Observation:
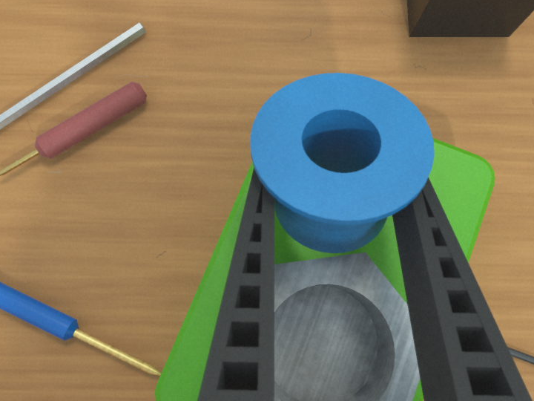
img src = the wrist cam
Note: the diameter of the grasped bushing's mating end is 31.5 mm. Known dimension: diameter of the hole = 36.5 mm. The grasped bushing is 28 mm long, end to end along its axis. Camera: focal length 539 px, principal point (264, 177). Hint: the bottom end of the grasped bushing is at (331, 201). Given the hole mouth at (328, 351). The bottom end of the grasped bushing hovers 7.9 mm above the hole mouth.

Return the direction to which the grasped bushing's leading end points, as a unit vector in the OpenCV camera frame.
[0.02, 0.54, 0.84]
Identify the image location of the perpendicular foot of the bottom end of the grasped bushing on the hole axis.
(331, 355)
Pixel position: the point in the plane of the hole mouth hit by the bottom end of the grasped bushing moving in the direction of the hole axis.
(327, 205)
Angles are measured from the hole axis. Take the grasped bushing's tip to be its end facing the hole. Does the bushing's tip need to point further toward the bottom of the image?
No
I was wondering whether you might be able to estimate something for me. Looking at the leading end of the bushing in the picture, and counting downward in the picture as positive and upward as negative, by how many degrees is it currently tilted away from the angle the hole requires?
+21°
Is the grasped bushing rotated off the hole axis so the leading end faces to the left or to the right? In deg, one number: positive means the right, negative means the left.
+1
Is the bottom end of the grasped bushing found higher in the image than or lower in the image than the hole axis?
higher
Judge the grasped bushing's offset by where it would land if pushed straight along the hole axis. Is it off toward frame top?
Yes
